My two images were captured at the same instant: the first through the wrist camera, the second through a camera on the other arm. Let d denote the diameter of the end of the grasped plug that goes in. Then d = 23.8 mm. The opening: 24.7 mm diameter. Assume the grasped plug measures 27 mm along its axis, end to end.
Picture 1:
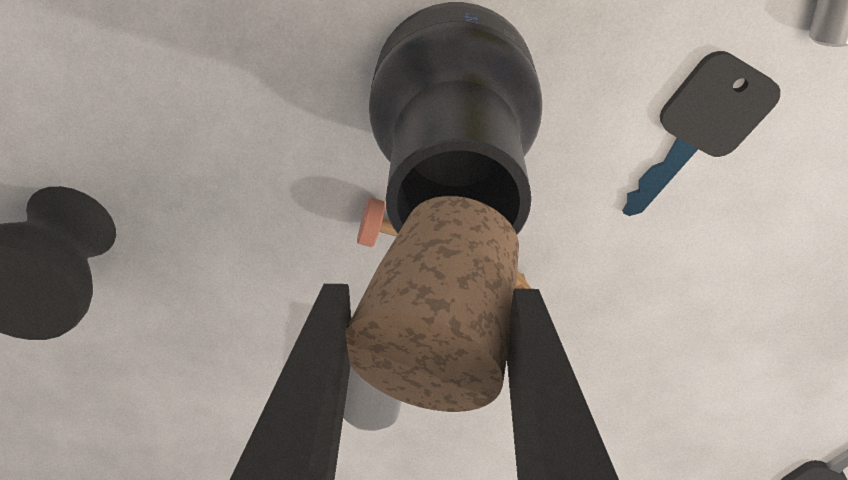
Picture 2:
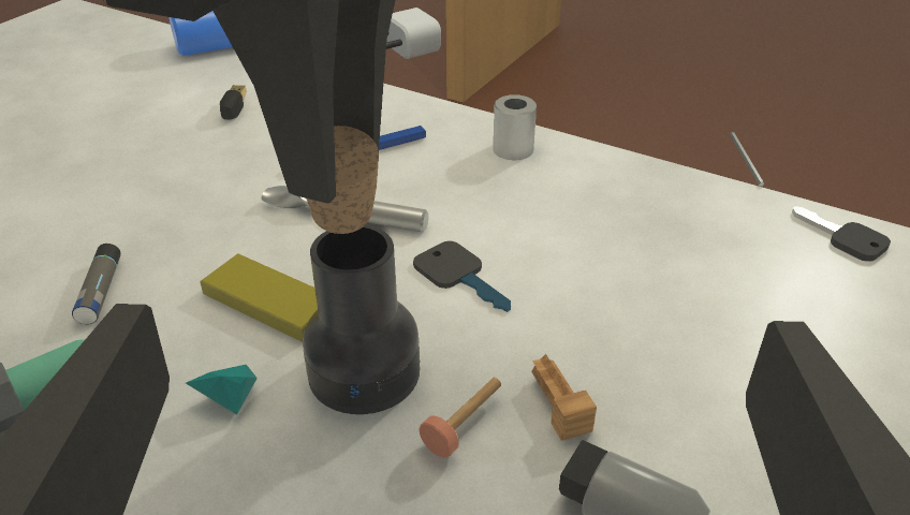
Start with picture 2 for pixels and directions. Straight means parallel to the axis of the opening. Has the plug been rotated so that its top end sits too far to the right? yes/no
yes
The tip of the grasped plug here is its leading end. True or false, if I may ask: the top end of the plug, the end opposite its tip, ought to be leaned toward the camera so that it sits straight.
False
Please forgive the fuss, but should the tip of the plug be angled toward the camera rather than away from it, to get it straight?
Yes
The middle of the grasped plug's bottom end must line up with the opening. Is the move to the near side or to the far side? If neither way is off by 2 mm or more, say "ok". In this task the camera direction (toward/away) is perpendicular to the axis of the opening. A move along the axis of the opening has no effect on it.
ok
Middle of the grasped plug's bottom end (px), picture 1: [461, 239]
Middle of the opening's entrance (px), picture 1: [458, 204]
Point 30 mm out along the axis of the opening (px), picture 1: [461, 305]
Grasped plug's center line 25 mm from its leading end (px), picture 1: [424, 354]
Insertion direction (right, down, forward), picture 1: [0.03, -0.59, 0.81]
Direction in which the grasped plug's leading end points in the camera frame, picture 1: [0.27, -0.70, 0.66]
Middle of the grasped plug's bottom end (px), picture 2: [341, 209]
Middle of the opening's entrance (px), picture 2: [351, 247]
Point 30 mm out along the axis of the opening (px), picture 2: [344, 174]
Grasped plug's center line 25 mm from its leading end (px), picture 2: [338, 160]
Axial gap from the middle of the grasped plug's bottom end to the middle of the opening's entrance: 15 mm
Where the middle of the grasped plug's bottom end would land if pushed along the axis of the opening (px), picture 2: [345, 245]
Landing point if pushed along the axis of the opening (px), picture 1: [460, 193]
